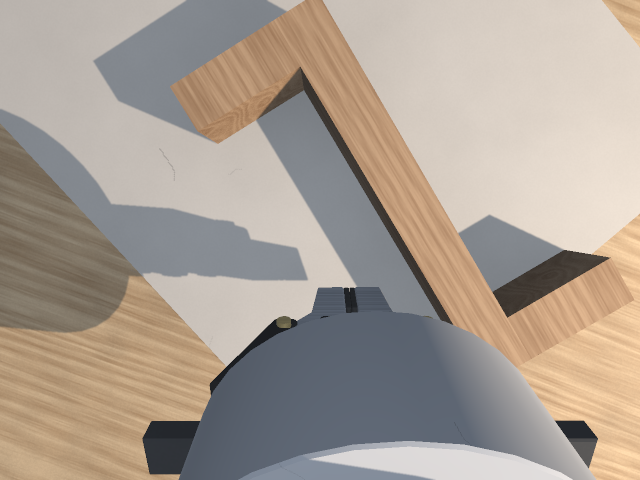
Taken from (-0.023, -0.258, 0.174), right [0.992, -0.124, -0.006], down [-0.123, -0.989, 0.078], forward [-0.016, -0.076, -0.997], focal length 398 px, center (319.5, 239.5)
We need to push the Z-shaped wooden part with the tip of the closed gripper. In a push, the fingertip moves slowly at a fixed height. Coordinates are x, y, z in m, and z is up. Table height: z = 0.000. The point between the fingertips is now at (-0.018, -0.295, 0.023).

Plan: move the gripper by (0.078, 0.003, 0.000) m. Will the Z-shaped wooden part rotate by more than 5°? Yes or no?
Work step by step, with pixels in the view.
The push goes from (348, 301) to (551, 268).
In the view, it goes mostly right.
The center of mass is at (398, 196). Projected to the push's height, it's at (403, 195).
The push's line passes below the center of mass.
Pushing right, below the center of mass, turns it counterclockwise.
Answer: Yes
